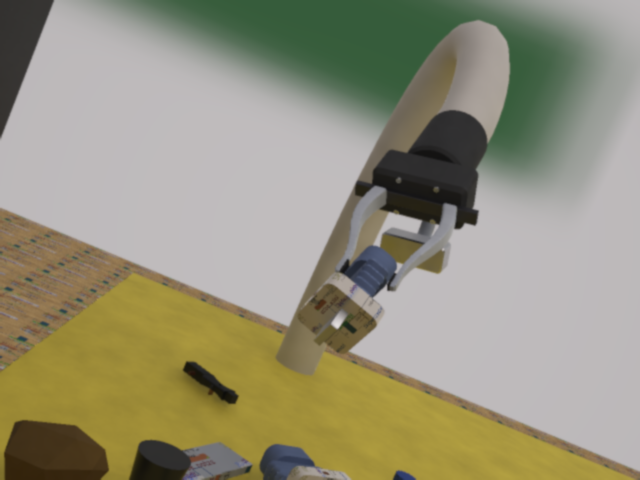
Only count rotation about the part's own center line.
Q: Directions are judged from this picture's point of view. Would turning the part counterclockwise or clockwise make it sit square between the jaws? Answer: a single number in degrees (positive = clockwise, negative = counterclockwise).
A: -31
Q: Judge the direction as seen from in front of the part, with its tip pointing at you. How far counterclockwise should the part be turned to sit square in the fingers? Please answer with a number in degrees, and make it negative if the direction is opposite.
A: +31
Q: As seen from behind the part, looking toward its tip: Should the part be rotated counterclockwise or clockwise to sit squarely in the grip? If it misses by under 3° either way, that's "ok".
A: clockwise
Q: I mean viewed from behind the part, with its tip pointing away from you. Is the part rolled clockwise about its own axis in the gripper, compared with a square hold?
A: no
